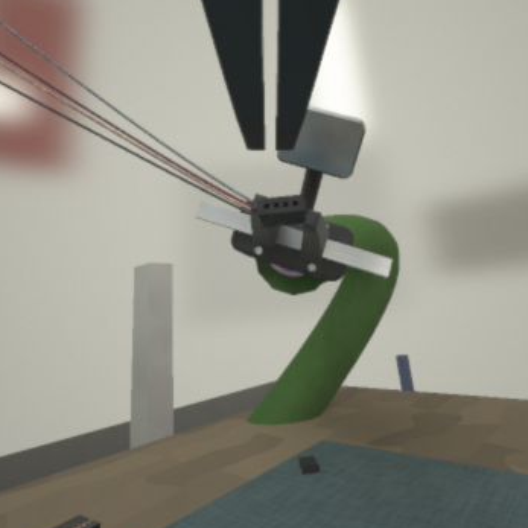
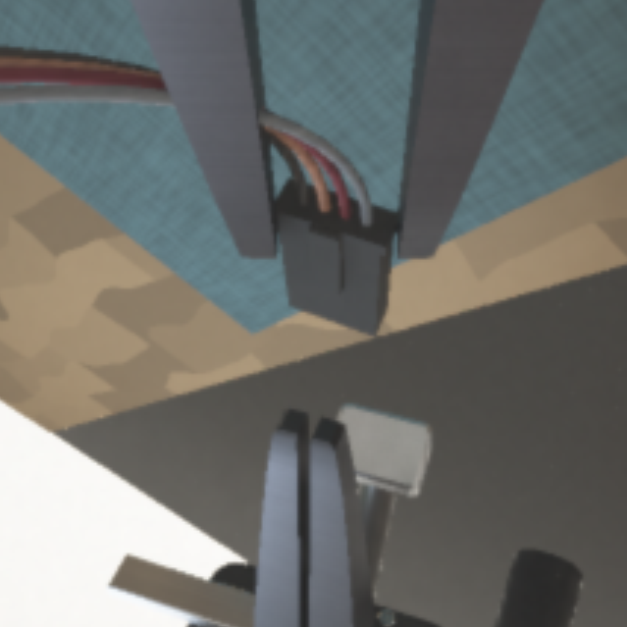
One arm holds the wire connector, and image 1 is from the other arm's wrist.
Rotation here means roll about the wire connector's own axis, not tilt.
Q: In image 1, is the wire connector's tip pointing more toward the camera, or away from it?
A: Toward
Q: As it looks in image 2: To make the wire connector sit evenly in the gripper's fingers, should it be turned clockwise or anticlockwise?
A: Anticlockwise
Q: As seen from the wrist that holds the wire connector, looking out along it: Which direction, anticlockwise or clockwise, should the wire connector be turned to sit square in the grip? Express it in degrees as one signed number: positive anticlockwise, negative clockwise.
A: 23
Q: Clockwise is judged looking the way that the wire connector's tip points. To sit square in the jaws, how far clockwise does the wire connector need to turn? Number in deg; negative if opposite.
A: -23
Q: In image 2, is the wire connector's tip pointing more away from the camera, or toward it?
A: Away
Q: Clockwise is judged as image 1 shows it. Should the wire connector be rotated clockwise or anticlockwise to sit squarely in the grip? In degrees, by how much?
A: 23° clockwise
